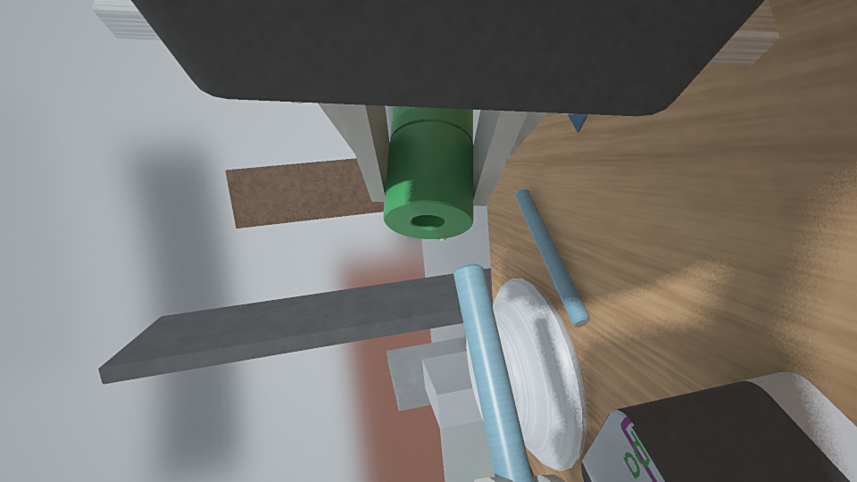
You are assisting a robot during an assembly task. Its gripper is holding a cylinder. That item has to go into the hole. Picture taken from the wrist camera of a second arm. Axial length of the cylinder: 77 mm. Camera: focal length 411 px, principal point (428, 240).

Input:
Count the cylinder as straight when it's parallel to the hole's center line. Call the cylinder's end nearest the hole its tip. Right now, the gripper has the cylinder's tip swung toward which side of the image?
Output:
Left
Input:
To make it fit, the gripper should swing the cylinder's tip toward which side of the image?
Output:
Right
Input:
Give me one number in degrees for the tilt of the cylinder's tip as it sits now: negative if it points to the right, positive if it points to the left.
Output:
+12°
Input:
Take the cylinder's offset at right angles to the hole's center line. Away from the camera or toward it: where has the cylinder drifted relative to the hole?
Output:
Away from it
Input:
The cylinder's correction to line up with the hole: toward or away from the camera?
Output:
Toward
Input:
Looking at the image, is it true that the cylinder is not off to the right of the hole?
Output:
No
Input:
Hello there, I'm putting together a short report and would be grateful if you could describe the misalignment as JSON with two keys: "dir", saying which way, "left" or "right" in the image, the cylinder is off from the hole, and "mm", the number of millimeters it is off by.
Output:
{"dir": "right", "mm": 11}
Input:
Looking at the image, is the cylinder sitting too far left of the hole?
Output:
No
